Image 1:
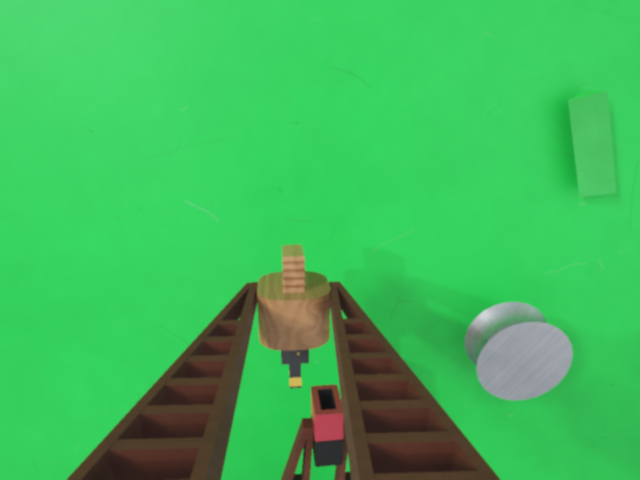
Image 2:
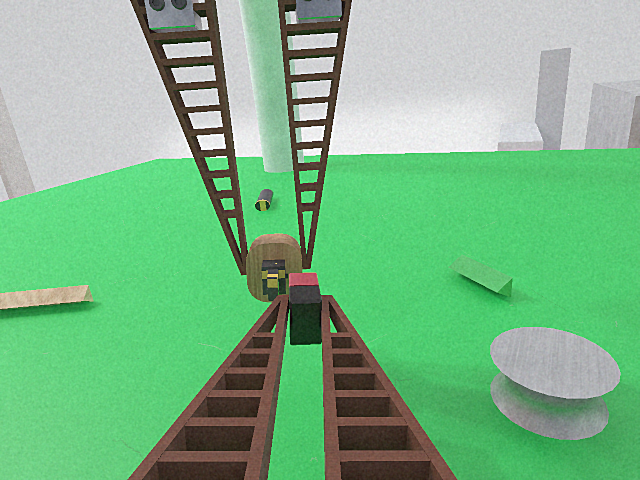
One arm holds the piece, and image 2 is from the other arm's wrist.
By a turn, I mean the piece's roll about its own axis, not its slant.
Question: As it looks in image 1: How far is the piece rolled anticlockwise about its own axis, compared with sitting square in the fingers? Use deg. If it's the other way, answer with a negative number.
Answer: 3
